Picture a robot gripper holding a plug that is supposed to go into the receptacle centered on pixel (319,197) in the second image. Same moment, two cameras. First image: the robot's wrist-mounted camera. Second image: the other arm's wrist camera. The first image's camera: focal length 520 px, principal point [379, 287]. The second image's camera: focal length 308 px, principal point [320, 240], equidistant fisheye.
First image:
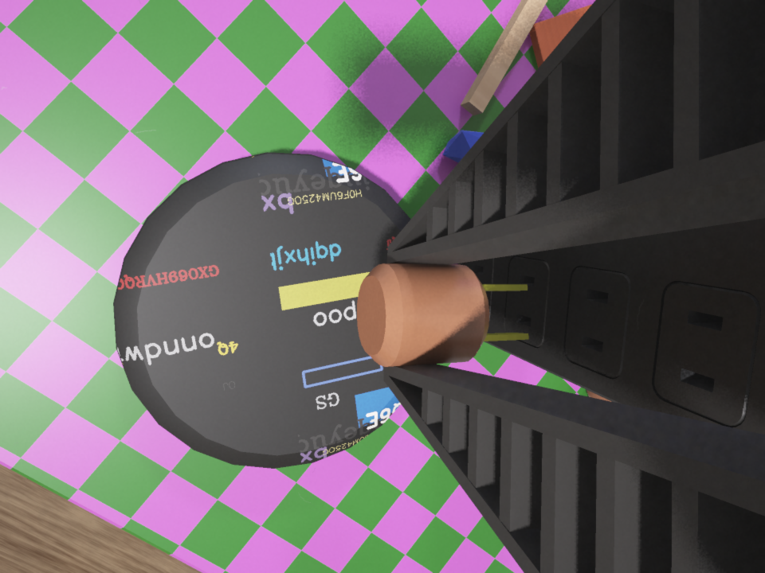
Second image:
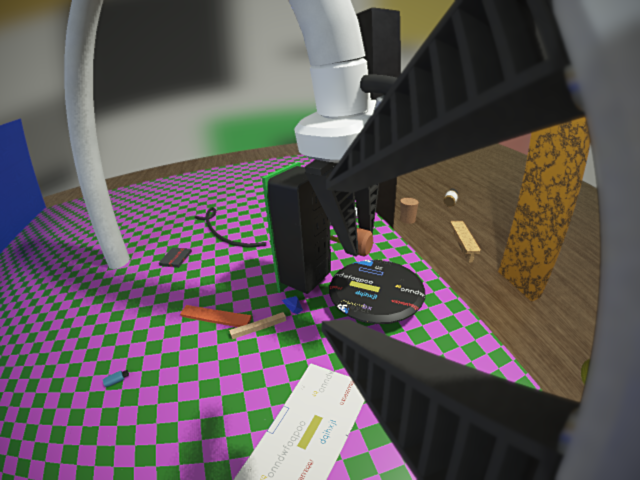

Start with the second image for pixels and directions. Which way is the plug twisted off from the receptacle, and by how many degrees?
Counterclockwise, 10°
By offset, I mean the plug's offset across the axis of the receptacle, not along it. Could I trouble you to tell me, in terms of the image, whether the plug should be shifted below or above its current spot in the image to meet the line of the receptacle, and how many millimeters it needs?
Above, 33.5 mm
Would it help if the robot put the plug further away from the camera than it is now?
No
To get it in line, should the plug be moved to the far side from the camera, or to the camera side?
To the camera side, 18.9 mm.
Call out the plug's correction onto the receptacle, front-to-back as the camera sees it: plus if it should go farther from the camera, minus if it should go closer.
-18.9 mm
